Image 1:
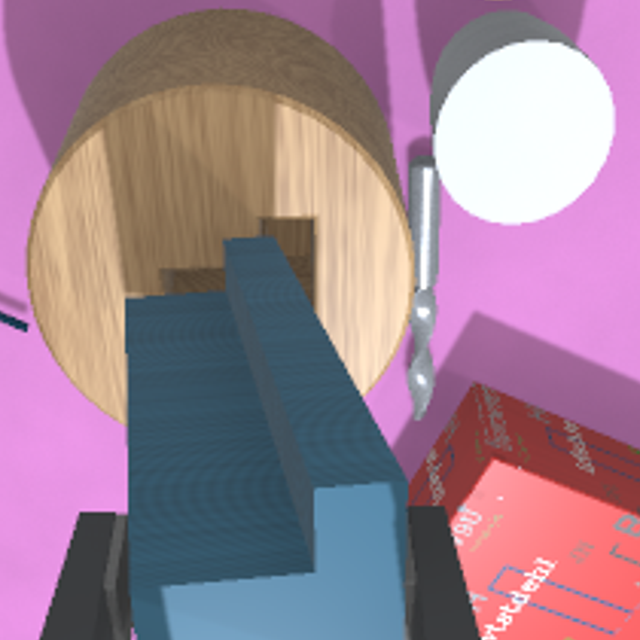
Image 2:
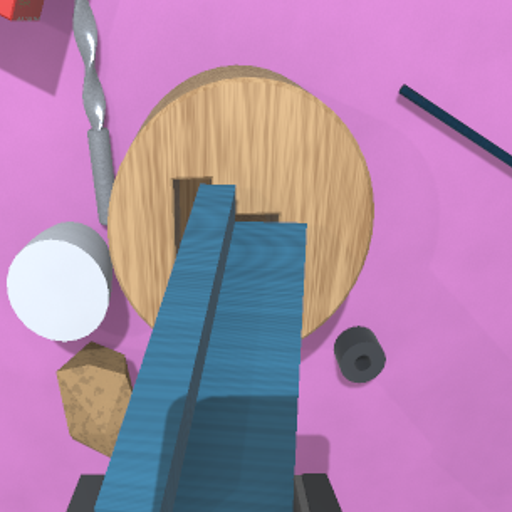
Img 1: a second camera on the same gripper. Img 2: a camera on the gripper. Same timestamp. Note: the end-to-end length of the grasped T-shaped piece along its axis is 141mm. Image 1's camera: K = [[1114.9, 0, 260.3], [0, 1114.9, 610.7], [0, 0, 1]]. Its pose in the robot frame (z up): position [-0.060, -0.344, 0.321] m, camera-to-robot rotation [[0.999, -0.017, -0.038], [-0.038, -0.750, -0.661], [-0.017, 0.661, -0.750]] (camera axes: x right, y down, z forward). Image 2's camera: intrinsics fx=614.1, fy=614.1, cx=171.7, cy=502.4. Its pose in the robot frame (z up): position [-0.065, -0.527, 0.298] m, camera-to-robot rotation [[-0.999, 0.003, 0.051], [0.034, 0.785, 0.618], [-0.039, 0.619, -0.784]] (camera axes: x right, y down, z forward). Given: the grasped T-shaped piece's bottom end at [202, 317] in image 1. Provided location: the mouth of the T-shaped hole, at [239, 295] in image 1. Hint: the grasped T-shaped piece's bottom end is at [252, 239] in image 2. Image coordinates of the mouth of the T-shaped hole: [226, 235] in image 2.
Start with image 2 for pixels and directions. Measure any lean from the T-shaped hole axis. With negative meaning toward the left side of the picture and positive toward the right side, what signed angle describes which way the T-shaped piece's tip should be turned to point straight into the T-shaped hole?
-7°

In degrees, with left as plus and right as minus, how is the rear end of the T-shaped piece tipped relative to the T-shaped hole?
+7°

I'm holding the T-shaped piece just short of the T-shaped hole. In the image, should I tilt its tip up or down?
Down

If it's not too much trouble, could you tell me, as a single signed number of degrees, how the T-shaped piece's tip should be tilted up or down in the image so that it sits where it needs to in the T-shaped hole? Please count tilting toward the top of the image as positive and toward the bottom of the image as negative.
-11°

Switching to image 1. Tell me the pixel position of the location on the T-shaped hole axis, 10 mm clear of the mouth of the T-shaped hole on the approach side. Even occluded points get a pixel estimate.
[238, 313]

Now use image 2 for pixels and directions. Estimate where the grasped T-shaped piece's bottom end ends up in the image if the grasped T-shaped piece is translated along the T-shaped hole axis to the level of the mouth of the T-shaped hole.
[250, 232]

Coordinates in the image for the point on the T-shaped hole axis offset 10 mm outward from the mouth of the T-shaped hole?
[227, 243]

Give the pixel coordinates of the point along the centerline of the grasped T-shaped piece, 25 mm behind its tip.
[246, 276]

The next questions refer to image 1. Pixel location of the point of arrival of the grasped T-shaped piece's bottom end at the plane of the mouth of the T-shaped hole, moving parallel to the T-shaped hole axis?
[204, 300]

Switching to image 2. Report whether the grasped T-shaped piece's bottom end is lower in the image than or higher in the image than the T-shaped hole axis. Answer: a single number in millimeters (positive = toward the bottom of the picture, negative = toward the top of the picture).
-1.4

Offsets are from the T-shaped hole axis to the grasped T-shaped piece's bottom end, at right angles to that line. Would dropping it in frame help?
Yes

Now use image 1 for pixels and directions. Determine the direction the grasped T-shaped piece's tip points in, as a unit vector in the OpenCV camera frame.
[-0.11, -0.50, 0.86]

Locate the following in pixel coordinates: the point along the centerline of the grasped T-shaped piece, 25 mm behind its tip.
[209, 349]
